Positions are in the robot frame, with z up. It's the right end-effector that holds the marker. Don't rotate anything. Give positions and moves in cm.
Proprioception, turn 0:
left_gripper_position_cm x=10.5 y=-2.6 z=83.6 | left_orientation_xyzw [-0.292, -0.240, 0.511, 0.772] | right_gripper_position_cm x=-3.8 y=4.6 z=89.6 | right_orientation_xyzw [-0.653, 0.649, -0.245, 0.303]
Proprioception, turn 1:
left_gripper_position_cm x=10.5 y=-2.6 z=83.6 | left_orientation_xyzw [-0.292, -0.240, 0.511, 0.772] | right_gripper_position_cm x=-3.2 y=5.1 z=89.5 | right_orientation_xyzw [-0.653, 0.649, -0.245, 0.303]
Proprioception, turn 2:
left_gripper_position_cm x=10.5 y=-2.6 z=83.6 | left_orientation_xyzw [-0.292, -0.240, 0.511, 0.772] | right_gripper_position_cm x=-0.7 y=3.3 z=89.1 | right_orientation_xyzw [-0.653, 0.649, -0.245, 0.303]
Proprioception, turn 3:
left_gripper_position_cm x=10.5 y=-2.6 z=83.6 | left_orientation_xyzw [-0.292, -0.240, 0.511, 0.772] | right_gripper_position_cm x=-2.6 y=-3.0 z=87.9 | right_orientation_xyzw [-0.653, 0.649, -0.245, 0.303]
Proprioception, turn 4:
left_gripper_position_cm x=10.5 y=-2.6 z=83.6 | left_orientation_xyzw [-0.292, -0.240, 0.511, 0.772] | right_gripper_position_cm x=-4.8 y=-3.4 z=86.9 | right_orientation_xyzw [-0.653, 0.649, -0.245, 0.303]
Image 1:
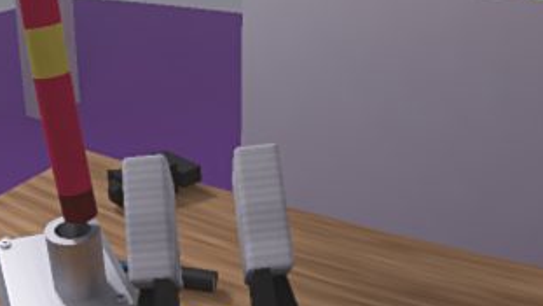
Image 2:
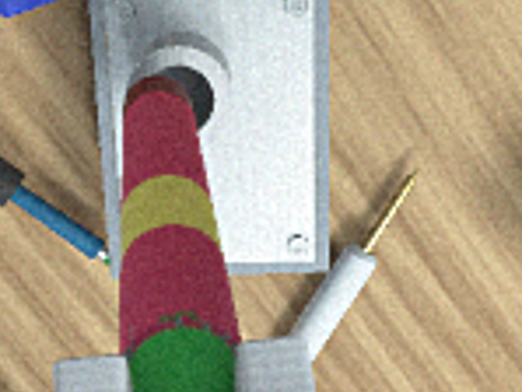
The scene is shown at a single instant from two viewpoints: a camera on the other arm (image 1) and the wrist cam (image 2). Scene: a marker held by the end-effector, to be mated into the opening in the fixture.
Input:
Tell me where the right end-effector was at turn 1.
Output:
x=-3.2 y=5.1 z=89.5

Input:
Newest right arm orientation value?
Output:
[-0.653, 0.649, -0.245, 0.303]

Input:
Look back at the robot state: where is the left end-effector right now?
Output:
x=10.5 y=-2.6 z=83.6

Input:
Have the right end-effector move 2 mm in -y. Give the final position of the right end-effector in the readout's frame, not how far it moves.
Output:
x=-4.8 y=-3.6 z=86.9
